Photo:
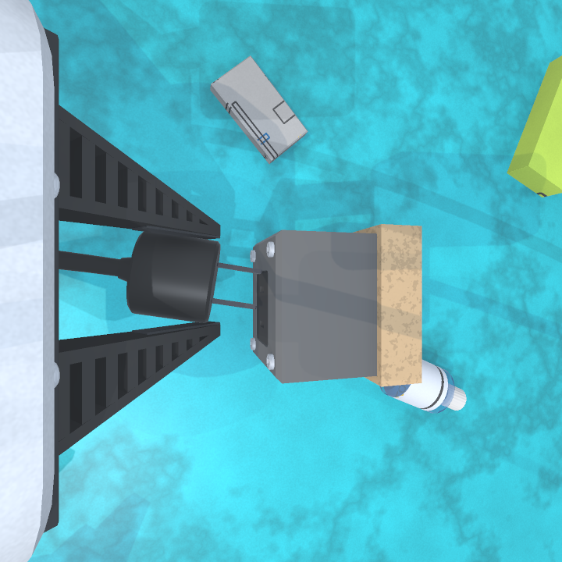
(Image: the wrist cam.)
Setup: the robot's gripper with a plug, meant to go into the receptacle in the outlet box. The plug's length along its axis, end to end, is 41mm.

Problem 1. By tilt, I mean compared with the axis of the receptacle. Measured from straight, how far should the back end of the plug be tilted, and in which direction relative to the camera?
6°, toward the camera

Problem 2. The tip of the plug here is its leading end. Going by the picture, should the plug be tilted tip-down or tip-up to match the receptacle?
tip-up

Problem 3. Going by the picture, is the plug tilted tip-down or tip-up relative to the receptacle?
tip-down

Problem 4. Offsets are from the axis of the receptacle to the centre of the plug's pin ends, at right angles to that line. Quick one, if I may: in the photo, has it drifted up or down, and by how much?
Up, 6.3 mm

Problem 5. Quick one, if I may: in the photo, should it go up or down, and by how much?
Down, 6.3 mm

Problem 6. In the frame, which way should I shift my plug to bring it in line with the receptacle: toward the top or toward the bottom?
bottom
